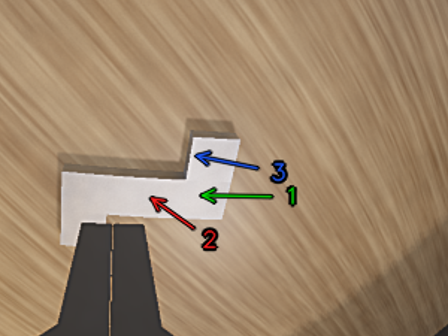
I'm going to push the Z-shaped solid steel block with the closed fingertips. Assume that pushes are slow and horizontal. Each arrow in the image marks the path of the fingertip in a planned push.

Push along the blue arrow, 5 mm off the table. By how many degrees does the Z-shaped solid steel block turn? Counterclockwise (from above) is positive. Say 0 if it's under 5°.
15
